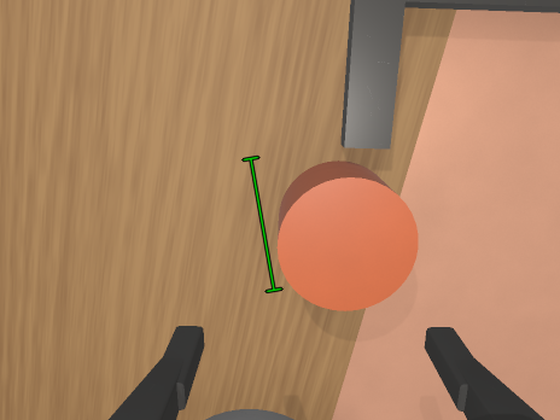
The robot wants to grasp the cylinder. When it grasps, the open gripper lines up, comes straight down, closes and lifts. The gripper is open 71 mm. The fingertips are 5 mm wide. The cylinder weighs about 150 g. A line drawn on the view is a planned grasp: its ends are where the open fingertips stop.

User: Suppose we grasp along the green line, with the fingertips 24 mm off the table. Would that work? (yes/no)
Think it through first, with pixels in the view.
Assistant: Open fingertips: (250, 158) and (274, 290)
Way in: clear.
Between the pads: nothing. They close 4 mm to the side of it.
Answer: no
